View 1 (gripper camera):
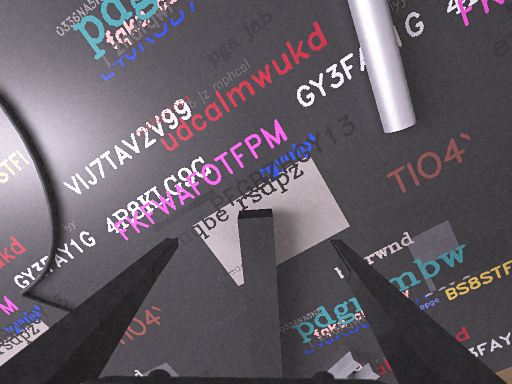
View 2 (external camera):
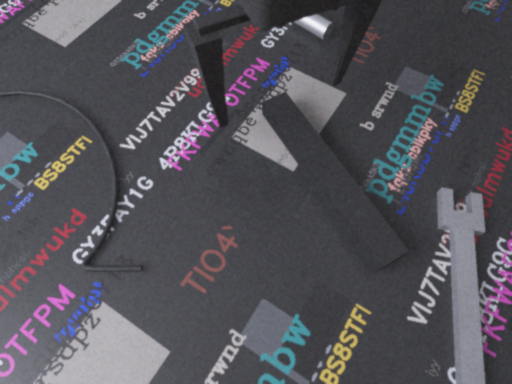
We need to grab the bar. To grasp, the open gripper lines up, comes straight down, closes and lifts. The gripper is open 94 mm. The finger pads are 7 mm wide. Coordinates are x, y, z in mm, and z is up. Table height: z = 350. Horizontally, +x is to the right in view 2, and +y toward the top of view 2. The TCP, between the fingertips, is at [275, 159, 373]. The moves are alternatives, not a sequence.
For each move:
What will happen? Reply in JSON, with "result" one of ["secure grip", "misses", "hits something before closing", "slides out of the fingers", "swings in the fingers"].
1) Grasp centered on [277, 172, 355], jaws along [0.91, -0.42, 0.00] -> {"result": "slides out of the fingers"}
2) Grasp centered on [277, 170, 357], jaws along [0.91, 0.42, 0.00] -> {"result": "secure grip"}
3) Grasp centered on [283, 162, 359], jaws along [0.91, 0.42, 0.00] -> {"result": "secure grip"}
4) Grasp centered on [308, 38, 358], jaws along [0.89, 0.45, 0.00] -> {"result": "secure grip"}
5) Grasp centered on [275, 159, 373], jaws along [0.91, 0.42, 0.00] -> {"result": "misses"}
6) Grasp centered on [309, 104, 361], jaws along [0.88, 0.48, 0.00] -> {"result": "secure grip"}
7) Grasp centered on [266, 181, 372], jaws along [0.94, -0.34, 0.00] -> {"result": "misses"}
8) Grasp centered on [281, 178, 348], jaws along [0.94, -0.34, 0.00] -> {"result": "hits something before closing"}
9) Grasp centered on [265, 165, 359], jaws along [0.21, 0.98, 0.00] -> {"result": "slides out of the fingers"}
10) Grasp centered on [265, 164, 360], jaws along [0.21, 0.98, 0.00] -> {"result": "slides out of the fingers"}
